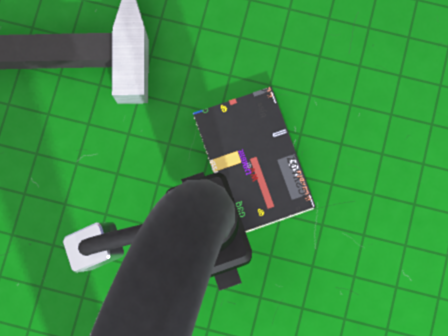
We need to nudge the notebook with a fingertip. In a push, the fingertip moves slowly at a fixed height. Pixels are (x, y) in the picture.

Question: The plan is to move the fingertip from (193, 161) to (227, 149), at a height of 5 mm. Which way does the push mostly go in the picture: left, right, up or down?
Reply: right

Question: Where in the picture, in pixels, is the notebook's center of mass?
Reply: (253, 160)

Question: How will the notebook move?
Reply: It slides, and turns clockwise by about 10° (seen from above).
